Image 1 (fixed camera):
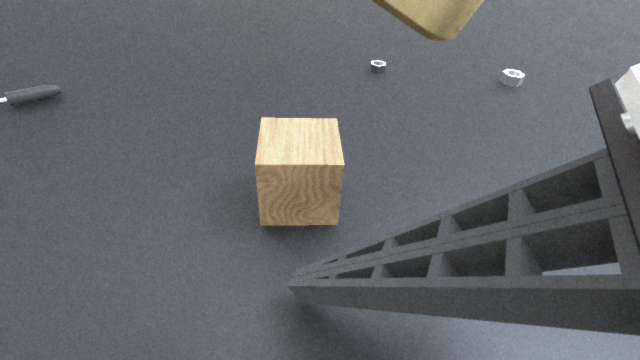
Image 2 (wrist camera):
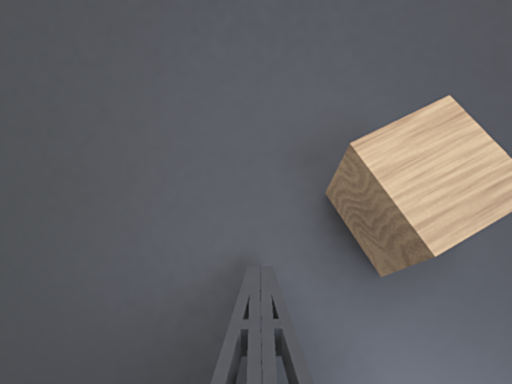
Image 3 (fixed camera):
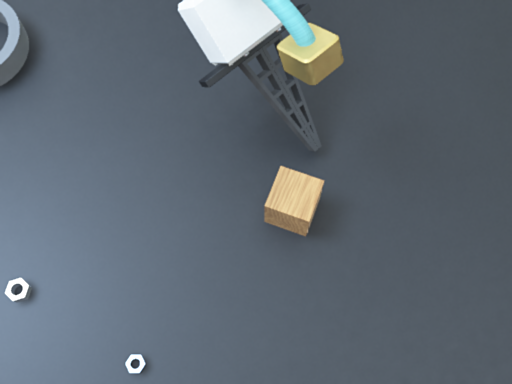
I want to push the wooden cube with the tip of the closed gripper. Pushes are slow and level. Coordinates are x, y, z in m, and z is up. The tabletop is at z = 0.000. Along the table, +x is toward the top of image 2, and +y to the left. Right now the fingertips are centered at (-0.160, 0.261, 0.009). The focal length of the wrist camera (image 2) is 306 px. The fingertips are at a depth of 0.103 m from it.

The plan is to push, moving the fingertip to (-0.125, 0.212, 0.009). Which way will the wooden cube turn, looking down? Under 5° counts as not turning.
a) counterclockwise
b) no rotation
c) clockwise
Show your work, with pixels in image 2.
The push goes from (260, 278) to (389, 181).
In image 2, it goes mostly right.
The center of mass is at (412, 192). Projected to the push's height, it's at (400, 203).
The push's line passes above the center of mass.
Pushing right, above the center of mass, turns it clockwise.
Answer: c

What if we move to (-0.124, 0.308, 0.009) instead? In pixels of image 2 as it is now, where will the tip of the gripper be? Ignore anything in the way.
(137, 182)
